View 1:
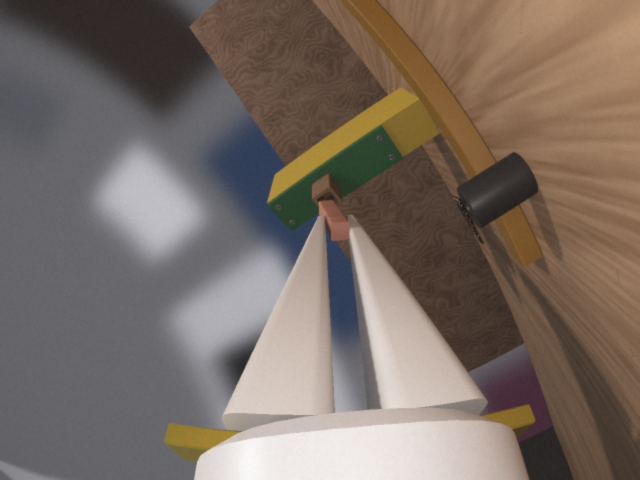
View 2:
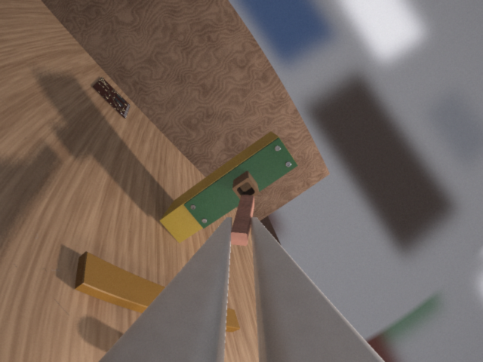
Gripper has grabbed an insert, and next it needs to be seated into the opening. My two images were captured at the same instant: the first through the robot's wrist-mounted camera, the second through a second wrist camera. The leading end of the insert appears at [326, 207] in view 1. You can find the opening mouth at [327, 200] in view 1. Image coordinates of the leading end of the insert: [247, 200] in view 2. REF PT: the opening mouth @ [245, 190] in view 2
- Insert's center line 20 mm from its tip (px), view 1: [333, 219]
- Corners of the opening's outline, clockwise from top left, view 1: [315, 199], [329, 190], [339, 202], [325, 211]
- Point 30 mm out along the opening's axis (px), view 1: [329, 228]
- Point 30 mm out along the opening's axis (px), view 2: [246, 208]
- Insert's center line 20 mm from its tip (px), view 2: [243, 220]
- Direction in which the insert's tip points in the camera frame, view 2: [0.14, -0.47, 0.87]
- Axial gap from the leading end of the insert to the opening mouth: 13 mm
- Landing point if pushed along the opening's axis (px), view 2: [247, 194]
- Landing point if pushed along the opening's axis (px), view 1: [325, 197]
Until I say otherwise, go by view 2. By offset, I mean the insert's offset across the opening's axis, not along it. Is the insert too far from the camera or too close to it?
Too far from the camera, by 2 mm.
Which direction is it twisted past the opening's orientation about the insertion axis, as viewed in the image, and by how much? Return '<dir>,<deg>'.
clockwise,35.7
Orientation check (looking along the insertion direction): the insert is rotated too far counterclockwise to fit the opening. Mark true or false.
False
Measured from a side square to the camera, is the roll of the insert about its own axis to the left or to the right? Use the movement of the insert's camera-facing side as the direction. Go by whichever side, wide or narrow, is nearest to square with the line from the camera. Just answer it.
Left
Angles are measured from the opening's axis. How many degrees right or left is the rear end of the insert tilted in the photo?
8.9° left.
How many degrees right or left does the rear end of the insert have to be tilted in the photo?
8.9° right.
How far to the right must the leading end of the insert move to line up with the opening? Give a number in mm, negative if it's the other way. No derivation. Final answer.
-1
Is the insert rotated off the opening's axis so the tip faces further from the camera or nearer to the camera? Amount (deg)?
11.5 degrees nearer
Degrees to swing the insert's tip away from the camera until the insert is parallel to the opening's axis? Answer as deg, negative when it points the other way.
11.5
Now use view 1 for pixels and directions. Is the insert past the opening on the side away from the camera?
No
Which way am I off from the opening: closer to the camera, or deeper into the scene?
Closer to the camera.
